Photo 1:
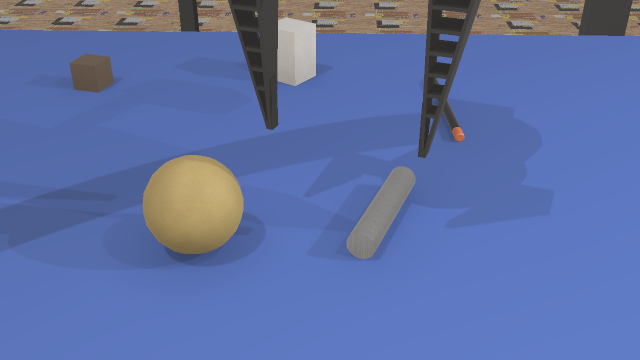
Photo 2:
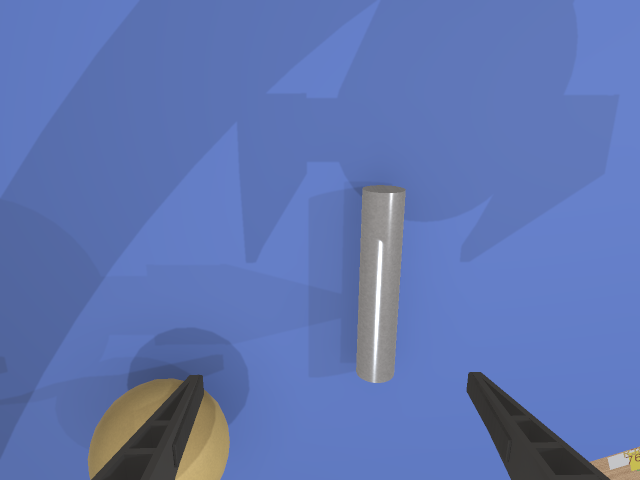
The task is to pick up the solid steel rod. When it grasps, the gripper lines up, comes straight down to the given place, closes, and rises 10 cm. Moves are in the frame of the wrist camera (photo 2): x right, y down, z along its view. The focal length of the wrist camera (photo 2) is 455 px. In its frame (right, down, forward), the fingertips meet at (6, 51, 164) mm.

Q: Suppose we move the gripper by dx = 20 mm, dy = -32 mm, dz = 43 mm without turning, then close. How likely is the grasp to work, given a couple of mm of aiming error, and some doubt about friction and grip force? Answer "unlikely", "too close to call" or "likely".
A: too close to call

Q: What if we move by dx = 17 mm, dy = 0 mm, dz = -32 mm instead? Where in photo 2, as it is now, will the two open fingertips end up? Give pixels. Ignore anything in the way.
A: (233, 419) and (559, 415)

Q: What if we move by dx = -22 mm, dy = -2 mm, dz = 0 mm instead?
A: (141, 380) and (405, 377)

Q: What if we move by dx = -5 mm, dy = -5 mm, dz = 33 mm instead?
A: (210, 348) and (430, 346)
